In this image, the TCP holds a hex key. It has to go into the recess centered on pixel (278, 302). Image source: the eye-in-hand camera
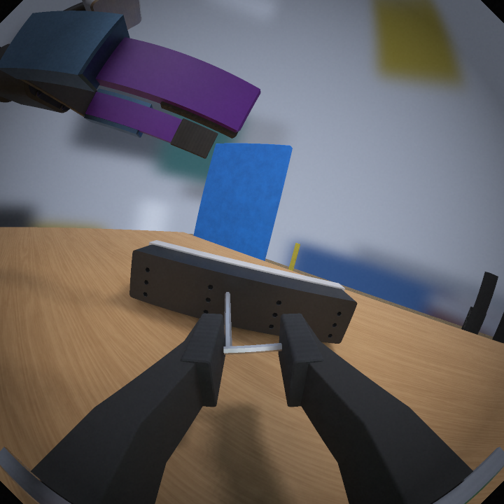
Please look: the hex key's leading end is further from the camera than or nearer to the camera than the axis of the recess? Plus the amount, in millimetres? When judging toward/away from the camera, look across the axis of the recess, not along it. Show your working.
Tip at (227, 294), recess at (278, 302)
Gap along the axis ≈ 7.9 mm
Pushed straight in, it lands at (228, 290)
Its miss has a component of 14.1 px nearer to the camera
Scale that way ≈ 1.24 px/mm
Offset = 14.1 / 1.24 = 11.4 mm
So: Nearer, 11.4 mm

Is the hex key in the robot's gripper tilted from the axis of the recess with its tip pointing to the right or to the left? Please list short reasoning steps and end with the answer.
Tip at (227, 294)
50 mm back along its center line: (227, 331)
If it were straight, that would be at (216, 330)
The difference has a component of 11.0 px to the right
At about 2.04 px/mm, that's 11.0 / 2.04 = 5.4 mm
Its rear end leans asin(5.4 / 50) = 6° that way, so its tip points to the left
So: Left

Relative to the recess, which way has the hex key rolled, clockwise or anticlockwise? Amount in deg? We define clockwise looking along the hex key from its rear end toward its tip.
Hard to tell from this view: probably between 23° clockwise and 30° anticlockwise. I'd look again from closer, or from another side.

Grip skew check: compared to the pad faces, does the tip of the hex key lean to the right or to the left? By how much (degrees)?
Left, 6°

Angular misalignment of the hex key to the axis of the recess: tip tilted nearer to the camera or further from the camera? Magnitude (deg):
Nearer, 1°

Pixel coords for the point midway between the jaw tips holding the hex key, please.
(252, 336)

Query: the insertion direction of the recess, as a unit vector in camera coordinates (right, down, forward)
[0.00, -0.17, 0.99]

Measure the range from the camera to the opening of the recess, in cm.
16.1 cm

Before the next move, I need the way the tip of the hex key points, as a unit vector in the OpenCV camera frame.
[-0.11, -0.18, 0.98]

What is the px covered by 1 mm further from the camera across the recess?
1.2
